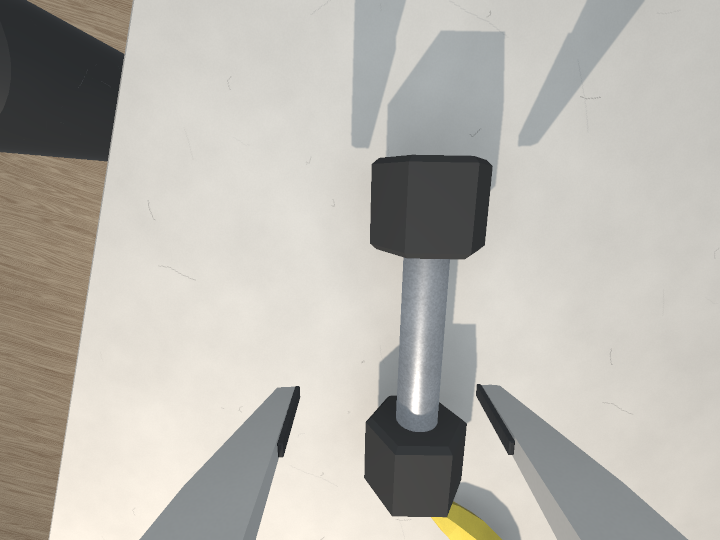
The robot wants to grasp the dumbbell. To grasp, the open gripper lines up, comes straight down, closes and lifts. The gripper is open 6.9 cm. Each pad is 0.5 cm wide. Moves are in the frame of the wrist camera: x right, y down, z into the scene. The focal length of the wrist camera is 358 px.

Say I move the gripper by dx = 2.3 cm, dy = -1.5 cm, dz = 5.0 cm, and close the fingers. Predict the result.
It slips out of the fingers as they lift.

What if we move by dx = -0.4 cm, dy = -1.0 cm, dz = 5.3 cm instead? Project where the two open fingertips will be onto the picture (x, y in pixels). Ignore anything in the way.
[308, 339] and [435, 337]

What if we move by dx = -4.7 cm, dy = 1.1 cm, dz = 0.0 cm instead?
[180, 419] and [356, 418]
